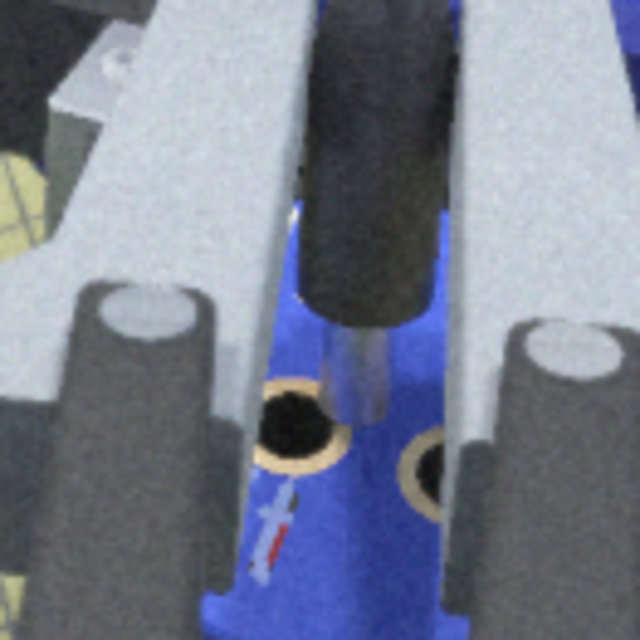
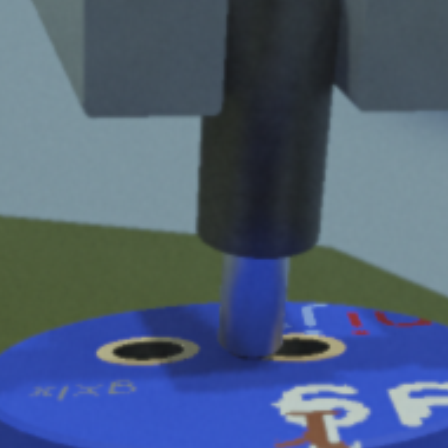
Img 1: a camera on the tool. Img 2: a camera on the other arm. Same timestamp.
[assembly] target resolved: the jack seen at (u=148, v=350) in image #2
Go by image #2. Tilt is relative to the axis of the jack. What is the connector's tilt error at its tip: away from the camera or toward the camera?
The tip is off by 16° away from the camera.
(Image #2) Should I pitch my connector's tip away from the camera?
No.
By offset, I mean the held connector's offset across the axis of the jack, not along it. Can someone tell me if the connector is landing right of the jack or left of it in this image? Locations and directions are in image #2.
It's landing right of it.
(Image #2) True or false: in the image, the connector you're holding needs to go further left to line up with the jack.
True
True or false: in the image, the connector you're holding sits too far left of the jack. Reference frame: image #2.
False
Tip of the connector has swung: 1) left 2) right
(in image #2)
1
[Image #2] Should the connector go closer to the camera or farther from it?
Farther
